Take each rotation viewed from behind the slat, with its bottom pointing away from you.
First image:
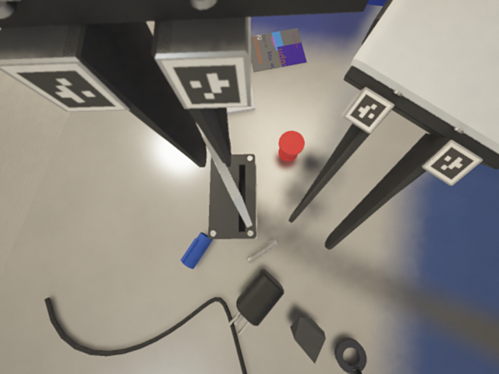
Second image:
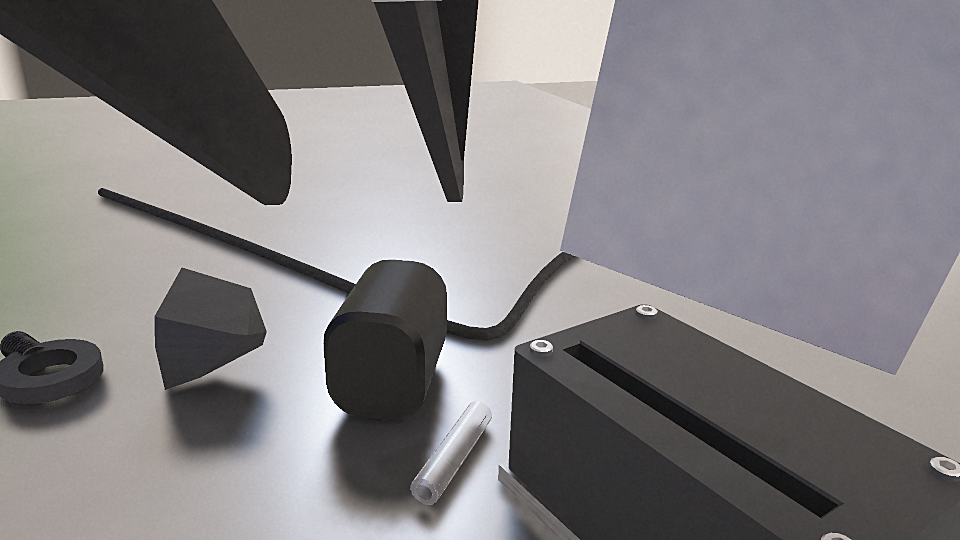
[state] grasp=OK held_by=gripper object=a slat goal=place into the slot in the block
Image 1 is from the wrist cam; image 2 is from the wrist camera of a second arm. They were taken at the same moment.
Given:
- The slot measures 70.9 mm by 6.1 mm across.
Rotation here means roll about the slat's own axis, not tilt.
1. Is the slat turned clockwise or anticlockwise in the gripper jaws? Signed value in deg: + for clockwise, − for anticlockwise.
-26.1
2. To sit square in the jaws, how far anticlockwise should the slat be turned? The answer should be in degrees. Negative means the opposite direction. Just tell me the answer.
-26.1
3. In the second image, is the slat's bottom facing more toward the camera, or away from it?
Away
